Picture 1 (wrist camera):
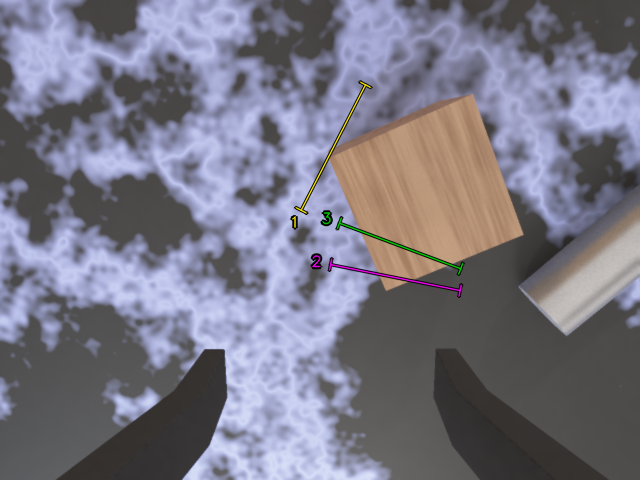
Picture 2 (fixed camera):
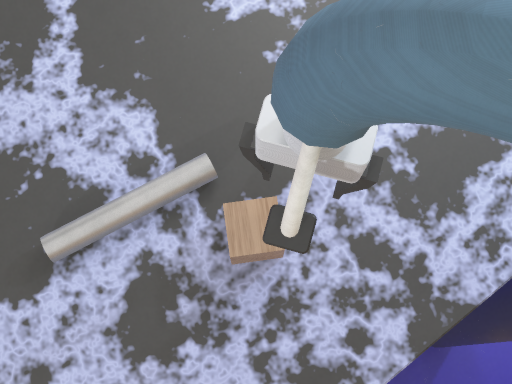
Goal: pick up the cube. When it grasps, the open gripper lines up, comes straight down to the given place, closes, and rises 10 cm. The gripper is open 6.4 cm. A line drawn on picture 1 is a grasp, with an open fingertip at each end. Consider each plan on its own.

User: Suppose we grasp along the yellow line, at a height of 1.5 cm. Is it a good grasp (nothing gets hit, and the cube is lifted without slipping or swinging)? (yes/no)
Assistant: no

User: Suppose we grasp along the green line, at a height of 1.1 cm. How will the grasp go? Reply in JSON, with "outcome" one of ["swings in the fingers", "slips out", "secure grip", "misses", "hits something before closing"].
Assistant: {"outcome": "slips out"}
